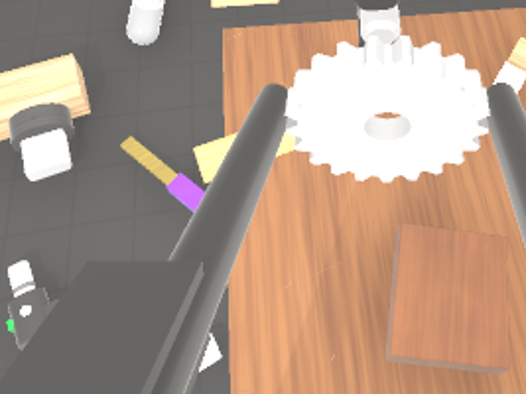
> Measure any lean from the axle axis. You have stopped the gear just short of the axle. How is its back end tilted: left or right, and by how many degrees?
Left, 3°

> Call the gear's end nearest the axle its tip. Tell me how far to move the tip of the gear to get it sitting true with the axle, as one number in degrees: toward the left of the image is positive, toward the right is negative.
3°

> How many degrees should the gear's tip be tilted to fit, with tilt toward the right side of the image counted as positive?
-3°

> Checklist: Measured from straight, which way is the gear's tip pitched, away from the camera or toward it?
The tip is pitched 5° away from the camera.

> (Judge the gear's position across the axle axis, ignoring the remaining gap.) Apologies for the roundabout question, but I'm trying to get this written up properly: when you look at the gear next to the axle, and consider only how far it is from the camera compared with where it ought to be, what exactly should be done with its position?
Move it closer to the camera

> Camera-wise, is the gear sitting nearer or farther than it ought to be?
farther

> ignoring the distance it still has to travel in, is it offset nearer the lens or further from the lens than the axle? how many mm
further from the lens, 2.1 mm
